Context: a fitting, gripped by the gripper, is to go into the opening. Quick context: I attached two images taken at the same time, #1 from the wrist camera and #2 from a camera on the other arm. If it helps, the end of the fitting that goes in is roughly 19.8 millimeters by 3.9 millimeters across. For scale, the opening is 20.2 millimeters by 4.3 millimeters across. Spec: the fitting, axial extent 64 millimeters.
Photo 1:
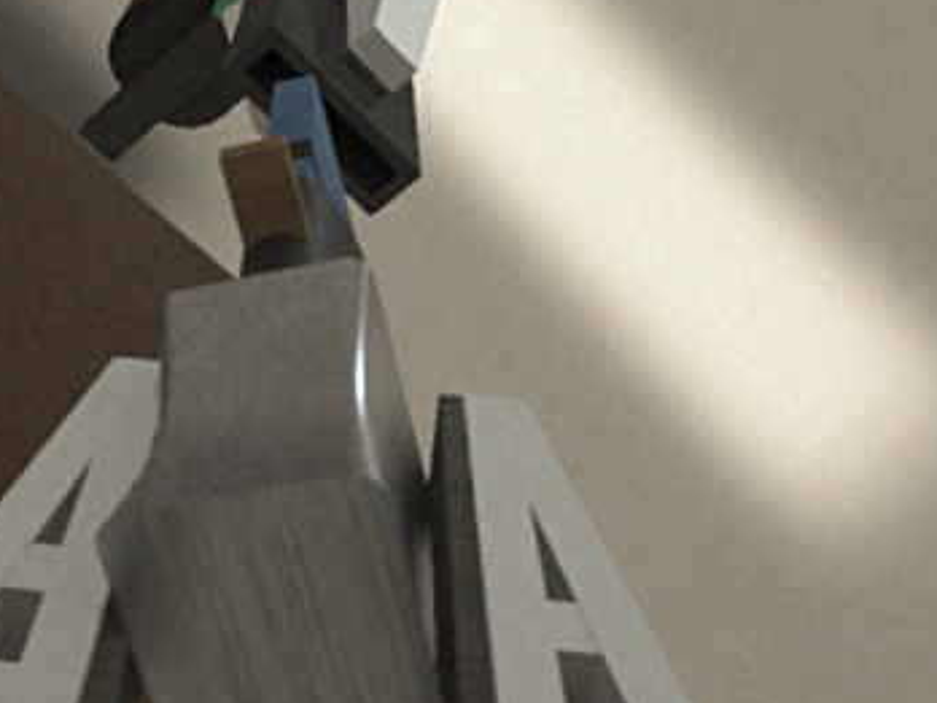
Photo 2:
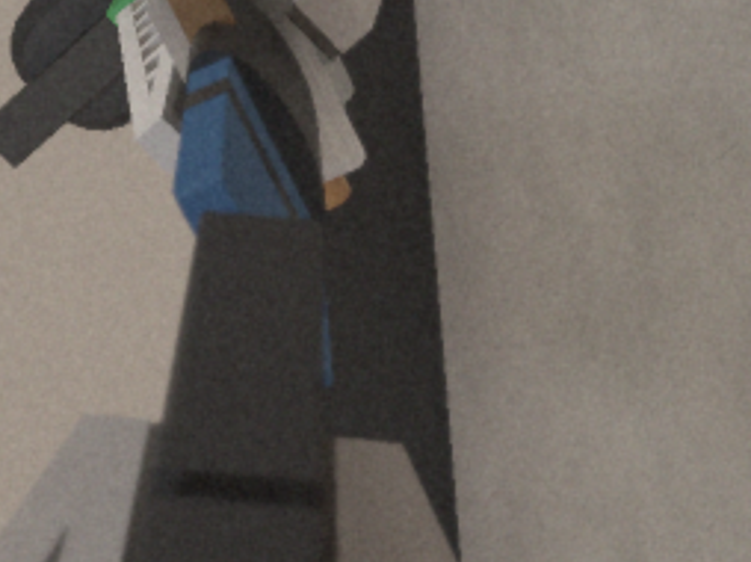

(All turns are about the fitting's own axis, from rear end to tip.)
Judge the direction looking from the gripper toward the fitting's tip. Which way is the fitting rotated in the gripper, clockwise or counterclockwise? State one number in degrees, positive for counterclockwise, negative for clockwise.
18
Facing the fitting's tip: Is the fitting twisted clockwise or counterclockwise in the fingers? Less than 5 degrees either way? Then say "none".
Clockwise
